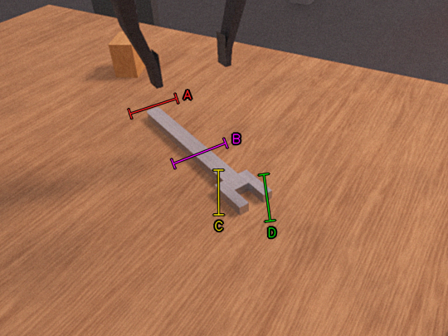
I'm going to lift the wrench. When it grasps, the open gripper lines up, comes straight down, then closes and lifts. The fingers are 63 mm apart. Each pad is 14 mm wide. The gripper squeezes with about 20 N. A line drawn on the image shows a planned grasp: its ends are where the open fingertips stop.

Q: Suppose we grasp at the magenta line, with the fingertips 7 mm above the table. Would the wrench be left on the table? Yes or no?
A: No
